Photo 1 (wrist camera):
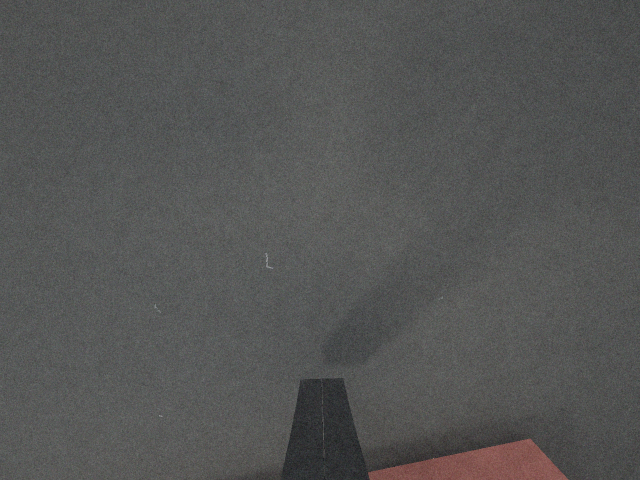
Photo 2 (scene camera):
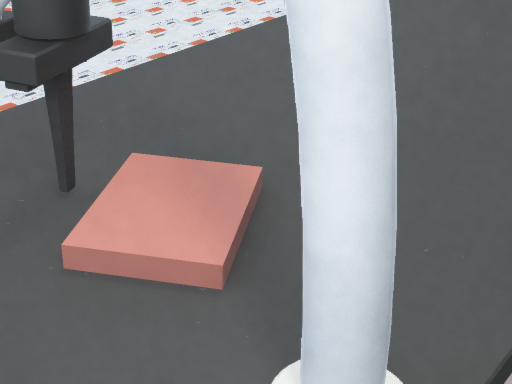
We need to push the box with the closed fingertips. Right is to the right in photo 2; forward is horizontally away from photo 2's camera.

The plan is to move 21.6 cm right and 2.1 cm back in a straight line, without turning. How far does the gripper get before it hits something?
About 3.4 cm
